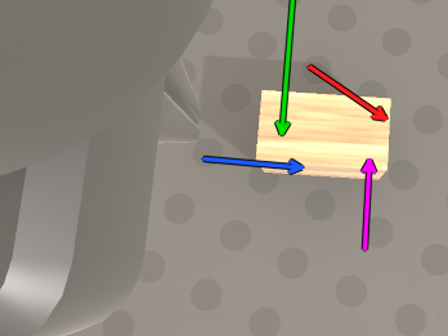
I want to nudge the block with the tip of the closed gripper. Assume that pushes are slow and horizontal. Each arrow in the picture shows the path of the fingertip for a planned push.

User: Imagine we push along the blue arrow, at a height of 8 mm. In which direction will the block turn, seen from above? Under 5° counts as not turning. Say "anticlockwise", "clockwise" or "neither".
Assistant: anticlockwise
